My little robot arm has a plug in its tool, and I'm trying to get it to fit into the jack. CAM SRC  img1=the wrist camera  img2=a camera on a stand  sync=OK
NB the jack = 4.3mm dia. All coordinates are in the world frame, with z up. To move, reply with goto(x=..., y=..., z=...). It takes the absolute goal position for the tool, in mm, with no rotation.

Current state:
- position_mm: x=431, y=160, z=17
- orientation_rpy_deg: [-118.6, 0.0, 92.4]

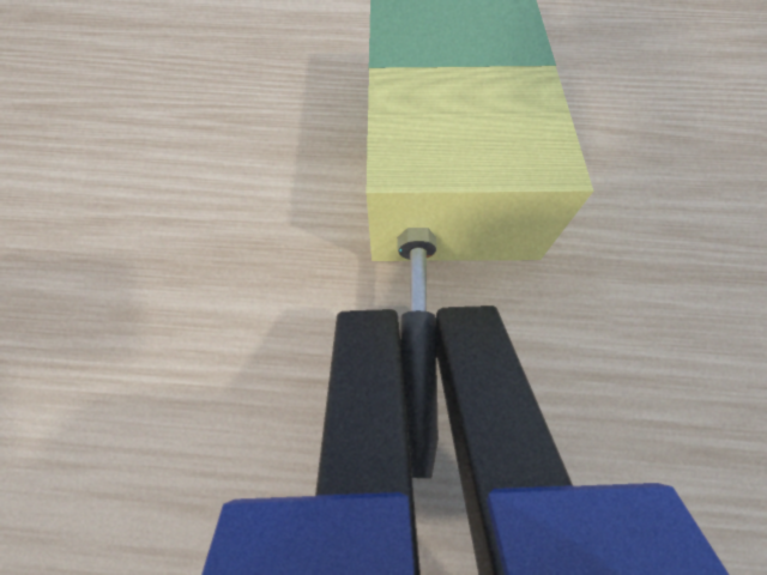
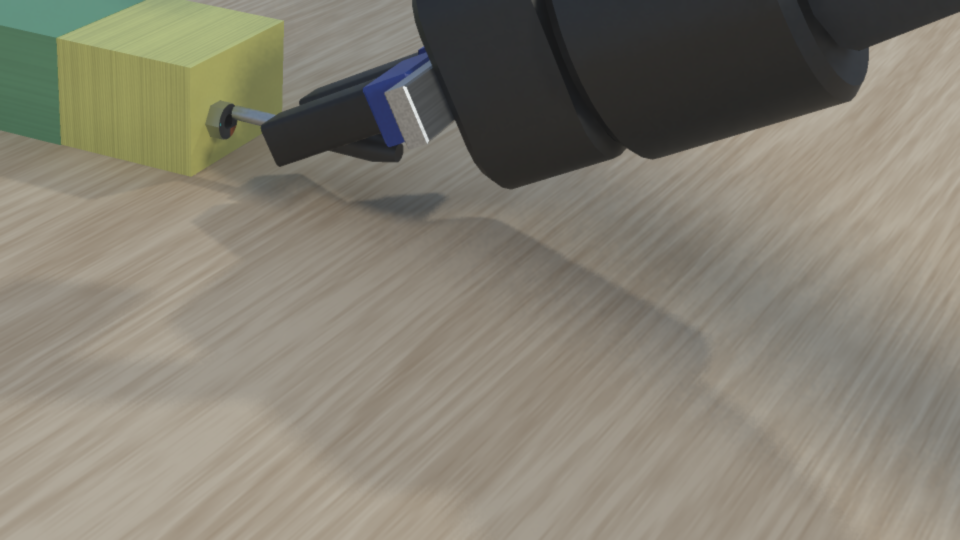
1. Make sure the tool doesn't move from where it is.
goto(x=431, y=160, z=17)
